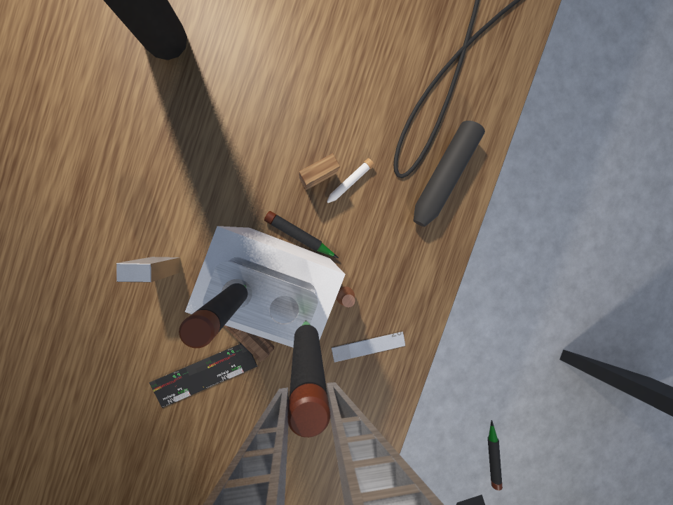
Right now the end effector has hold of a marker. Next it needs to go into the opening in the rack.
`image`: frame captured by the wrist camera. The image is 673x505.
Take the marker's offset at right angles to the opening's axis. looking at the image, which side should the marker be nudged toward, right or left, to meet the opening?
left
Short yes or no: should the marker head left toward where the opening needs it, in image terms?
Yes
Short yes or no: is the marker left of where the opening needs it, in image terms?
No
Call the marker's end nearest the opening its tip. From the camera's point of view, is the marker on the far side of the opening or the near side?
The far side
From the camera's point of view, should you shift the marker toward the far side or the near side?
The near side
